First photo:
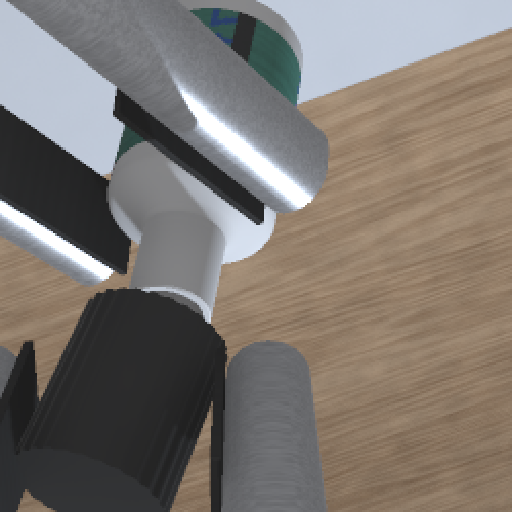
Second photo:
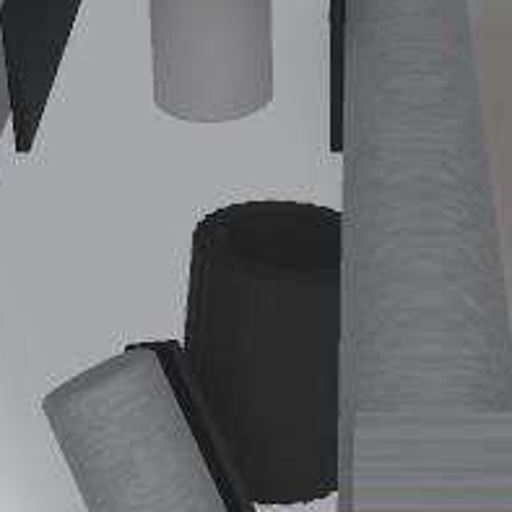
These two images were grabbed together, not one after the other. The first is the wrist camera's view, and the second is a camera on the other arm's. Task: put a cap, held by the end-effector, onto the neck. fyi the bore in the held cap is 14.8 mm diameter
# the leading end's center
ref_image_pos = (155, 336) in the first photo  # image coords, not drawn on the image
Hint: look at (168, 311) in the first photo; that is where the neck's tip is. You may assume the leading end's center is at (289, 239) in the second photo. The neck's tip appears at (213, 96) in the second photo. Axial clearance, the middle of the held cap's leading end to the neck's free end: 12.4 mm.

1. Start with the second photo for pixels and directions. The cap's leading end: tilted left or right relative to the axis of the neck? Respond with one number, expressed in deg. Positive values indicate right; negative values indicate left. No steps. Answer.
7

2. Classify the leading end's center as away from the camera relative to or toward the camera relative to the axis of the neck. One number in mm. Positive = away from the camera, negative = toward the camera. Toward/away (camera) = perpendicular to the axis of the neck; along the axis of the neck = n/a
-9.5

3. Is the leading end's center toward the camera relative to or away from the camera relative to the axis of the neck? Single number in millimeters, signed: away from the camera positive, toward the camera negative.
-9.5

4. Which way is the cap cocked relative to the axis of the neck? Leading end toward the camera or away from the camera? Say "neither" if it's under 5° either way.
Away

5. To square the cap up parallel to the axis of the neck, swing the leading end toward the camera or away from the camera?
Toward

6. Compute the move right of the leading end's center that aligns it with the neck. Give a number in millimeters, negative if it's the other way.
-7.8

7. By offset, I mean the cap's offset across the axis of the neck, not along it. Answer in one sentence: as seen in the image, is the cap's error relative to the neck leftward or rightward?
Its error is rightward.
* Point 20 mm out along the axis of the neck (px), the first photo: (141, 427)
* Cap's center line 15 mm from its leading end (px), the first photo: (116, 428)
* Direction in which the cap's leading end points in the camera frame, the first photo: [0.30, -0.80, 0.52]
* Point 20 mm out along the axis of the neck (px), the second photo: (219, 256)
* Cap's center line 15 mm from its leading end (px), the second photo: (276, 368)
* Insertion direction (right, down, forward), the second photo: [0.00, -0.95, -0.31]
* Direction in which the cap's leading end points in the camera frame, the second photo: [0.10, -0.98, -0.20]
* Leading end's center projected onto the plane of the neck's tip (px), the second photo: (287, 134)
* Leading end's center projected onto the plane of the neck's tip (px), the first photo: (172, 263)
